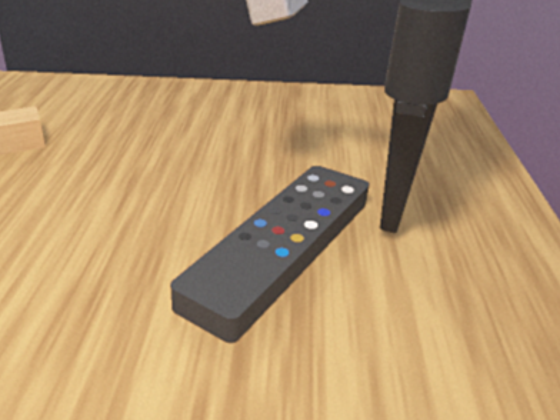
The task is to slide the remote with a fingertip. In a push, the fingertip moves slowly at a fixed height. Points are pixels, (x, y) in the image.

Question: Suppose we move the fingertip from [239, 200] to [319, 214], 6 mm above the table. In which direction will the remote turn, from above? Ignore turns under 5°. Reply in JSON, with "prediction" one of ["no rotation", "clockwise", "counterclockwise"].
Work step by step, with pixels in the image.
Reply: In the image, it goes mostly right.
The center of mass is at [280, 238].
The push's line passes above the center of mass.
Pushing right, above the center of mass, turns it clockwise.
Answer: {"prediction": "clockwise"}
